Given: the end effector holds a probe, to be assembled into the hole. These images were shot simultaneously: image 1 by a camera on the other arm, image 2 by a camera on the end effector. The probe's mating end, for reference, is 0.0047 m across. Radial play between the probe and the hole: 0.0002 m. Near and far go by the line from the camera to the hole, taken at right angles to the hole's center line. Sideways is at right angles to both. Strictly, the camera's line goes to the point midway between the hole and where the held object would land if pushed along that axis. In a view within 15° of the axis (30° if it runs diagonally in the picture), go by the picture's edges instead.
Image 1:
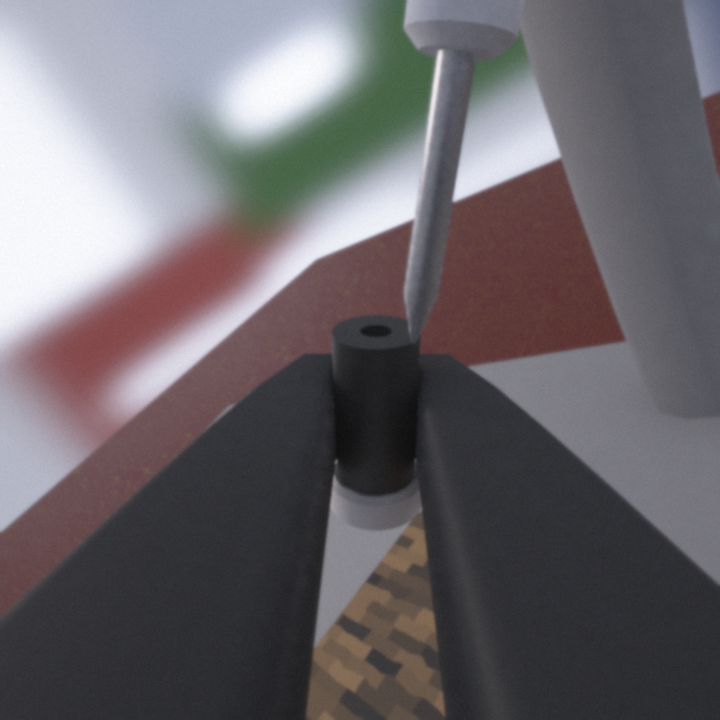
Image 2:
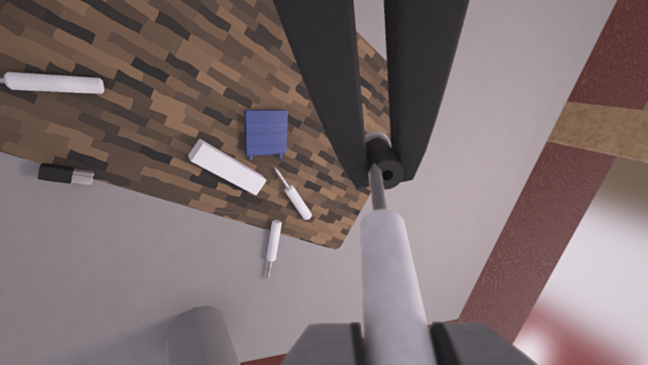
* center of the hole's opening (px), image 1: (376, 330)
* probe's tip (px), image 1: (413, 342)
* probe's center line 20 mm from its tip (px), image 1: (435, 198)
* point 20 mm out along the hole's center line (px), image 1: (376, 198)
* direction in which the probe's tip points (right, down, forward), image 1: [-0.11, 0.92, 0.37]
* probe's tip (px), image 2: (374, 163)
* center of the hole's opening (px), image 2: (387, 175)
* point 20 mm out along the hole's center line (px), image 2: (399, 200)
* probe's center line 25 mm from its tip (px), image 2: (378, 199)
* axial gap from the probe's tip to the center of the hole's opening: 1.0 mm
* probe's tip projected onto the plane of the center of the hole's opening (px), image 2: (373, 162)
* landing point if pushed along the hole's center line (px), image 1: (413, 348)

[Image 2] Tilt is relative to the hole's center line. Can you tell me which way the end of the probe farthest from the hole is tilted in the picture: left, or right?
Left

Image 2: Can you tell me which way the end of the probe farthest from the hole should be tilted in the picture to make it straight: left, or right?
Right

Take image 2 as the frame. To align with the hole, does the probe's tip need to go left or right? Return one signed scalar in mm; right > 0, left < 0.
3.1

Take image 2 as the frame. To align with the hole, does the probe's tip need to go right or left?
right

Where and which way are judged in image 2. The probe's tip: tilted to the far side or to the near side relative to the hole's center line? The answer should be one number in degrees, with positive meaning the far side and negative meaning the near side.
-2

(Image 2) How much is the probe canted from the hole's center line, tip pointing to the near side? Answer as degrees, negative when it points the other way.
2

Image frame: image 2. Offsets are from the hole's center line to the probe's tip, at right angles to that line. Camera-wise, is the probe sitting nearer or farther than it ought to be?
nearer

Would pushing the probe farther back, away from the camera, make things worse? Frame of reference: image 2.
No

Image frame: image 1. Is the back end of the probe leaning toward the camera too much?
No
